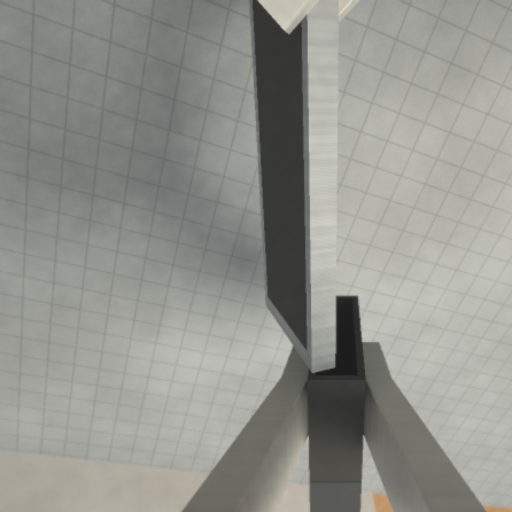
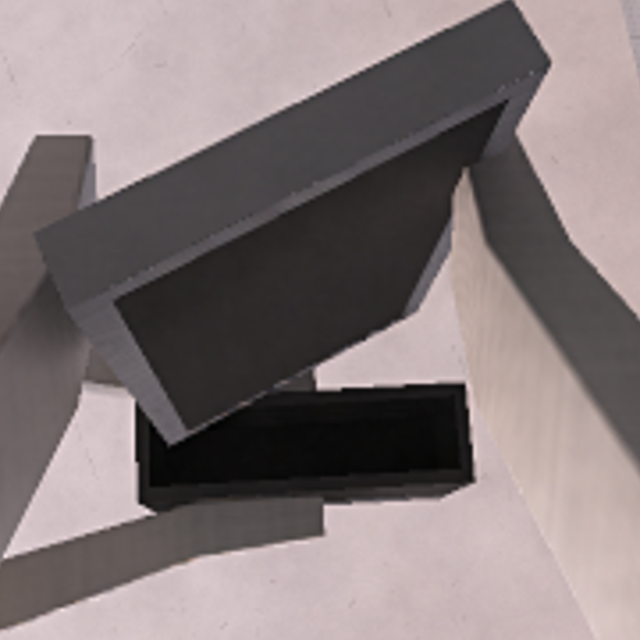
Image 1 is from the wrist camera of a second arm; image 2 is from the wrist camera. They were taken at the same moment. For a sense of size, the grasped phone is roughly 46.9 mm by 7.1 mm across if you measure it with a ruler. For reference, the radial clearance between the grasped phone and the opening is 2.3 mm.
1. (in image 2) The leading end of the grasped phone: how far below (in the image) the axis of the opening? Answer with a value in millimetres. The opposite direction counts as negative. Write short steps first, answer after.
Leading end at (286, 358), opening at (304, 440)
Gap along the axis ≈ 0.3 mm
Pushed straight in, it lands at (286, 358)
Its miss has a component of 81.9 px toward the top of the picture
Scale that way ≈ 6.24 px/mm
Offset = 81.9 / 6.24 = 13.1 mm
So: -13.1
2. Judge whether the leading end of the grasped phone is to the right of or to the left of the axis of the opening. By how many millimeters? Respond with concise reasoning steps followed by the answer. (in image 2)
Leading end at (286, 358), opening at (304, 440)
Gap along the axis ≈ 0.3 mm
Pushed straight in, it lands at (286, 358)
Its miss has a component of 17.9 px to the left
Scale that way ≈ 5.96 px/mm
Offset = 17.9 / 5.96 = 3.0 mm
So: left, 3.0 mm
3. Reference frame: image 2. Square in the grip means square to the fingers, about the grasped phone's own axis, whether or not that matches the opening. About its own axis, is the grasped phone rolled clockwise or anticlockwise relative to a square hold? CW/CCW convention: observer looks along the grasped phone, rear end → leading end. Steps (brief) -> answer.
Across its leading end, its midline runs from (160, 425) to (406, 294)
Square in the fingers, that would run from (147, 359) to (424, 357)
So it's rolled about 27° anticlockwise
So: anticlockwise
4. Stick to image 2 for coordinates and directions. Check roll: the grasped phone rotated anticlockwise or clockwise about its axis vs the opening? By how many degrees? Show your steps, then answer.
Across its leading end, its midline runs from (160, 425) to (406, 294)
Matched to the opening, that would run from (147, 366) to (423, 350)
So it's rolled about 24° anticlockwise
So: anticlockwise, 24 degrees
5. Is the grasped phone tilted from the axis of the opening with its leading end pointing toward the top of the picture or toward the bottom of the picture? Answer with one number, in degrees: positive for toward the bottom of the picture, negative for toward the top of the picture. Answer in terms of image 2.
0
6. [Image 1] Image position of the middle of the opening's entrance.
(337, 330)
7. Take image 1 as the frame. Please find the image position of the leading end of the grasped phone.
(296, 332)
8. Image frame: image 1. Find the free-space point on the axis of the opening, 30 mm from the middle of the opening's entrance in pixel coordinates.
(338, 243)
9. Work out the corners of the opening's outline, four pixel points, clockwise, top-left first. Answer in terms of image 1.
(322, 297), (352, 297), (357, 375), (315, 375)
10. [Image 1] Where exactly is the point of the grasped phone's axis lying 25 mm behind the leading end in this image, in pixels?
(294, 260)
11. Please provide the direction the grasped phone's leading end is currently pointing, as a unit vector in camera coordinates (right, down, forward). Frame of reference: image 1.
[-0.01, 0.93, 0.37]
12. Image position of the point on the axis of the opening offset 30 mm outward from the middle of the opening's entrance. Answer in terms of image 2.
(308, 422)
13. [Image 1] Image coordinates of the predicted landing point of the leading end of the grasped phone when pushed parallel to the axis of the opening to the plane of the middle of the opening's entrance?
(296, 333)
